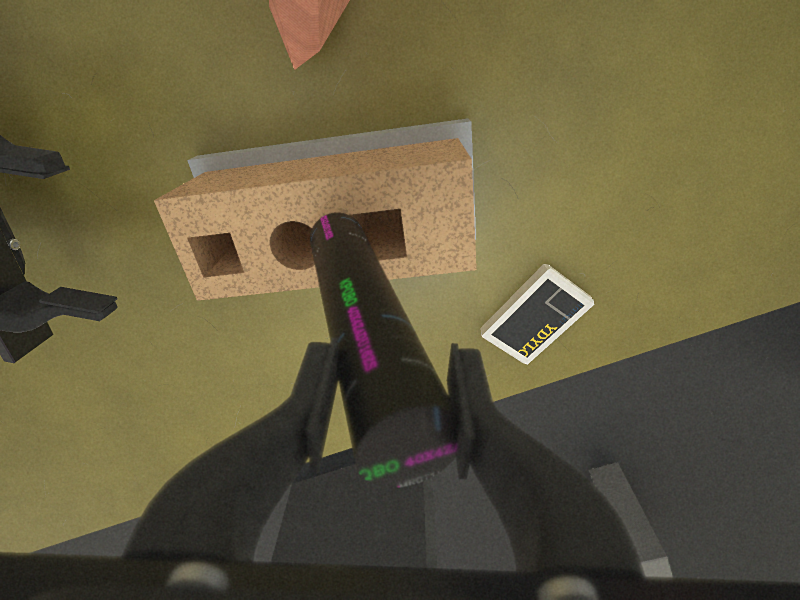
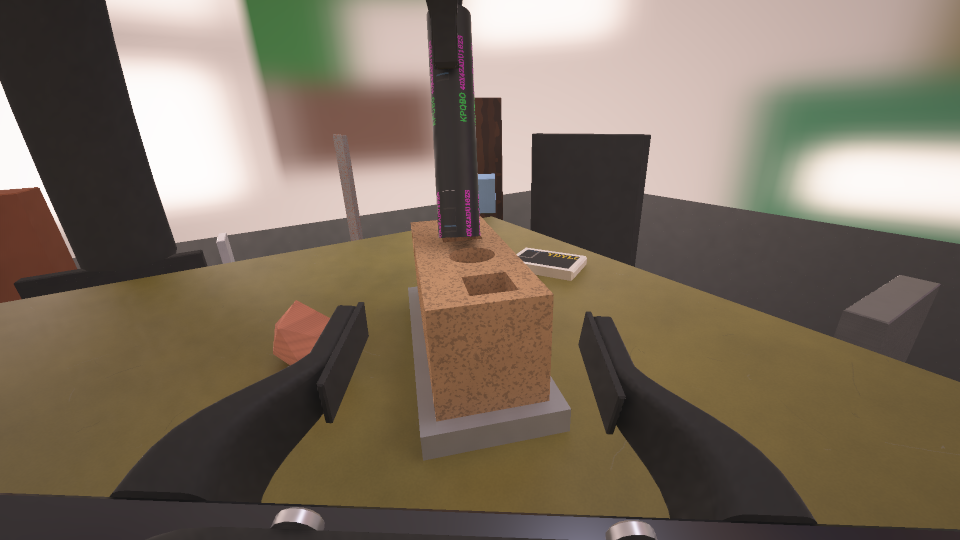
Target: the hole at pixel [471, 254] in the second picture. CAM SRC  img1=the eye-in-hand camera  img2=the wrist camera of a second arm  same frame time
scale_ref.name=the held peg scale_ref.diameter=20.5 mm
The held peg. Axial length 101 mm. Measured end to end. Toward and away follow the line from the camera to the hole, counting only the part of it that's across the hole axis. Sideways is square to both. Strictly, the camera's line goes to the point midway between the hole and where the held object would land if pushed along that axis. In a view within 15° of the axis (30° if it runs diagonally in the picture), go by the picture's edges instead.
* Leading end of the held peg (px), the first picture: (337,238)
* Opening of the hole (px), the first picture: (296,246)
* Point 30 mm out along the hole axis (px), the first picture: (275,281)
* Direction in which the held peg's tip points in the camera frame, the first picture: [-0.26, -0.50, 0.83]
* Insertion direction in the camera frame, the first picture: [0.01, -0.50, 0.86]
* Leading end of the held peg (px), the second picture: (459,236)
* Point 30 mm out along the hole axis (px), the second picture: (468,187)
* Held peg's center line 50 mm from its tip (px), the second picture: (454,131)
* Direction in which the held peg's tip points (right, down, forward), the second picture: [0.04, 0.99, 0.10]
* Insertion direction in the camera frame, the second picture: [0.04, 0.93, 0.37]
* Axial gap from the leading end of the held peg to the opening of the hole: 3.6 mm
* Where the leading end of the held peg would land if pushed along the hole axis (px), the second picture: (459,244)
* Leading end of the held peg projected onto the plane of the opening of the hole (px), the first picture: (338,234)
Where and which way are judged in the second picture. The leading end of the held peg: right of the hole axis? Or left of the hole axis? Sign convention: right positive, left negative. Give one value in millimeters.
-5.3
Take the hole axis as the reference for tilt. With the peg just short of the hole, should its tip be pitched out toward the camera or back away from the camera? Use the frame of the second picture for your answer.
Back away from the camera
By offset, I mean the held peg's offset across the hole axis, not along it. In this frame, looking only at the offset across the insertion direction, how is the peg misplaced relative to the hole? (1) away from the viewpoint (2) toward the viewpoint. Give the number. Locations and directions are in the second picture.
1
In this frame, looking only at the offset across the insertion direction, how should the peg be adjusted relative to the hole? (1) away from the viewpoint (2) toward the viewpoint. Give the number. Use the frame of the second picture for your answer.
2
